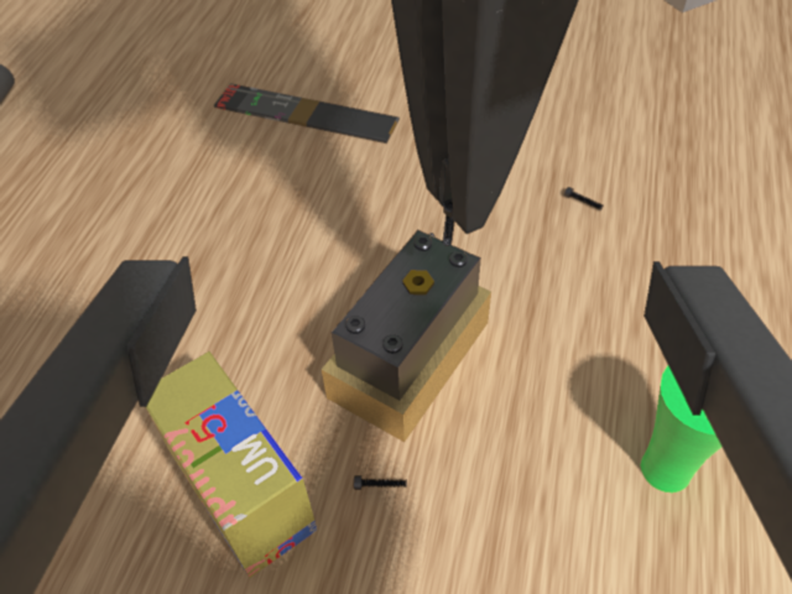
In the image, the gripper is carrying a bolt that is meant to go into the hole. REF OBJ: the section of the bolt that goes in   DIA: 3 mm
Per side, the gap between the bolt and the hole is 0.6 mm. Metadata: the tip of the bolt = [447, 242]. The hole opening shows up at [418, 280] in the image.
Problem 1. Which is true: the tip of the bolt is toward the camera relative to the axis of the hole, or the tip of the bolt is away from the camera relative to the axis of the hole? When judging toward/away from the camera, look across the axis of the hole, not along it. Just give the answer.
toward
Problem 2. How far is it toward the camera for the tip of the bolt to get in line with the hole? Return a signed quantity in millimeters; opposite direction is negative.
-5.3
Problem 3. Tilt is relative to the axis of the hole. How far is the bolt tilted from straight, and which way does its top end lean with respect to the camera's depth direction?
5 degrees, top end toward the camera
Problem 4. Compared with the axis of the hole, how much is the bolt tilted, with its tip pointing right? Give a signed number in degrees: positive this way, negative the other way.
-3
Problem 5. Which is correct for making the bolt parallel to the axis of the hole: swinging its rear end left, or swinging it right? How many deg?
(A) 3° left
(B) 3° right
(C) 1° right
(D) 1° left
A
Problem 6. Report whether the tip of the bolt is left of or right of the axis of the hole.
right
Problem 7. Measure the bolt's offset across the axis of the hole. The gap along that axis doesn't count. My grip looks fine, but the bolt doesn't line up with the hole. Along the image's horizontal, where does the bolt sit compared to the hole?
To the right of it.
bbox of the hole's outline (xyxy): [411, 275, 424, 285]
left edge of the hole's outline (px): [411, 280]
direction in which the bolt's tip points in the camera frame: [-0.02, 0.54, 0.84]
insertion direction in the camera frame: [0.03, 0.62, 0.79]
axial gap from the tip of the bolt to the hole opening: 24.3 mm
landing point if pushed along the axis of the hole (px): [445, 294]
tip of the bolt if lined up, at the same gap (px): [418, 228]
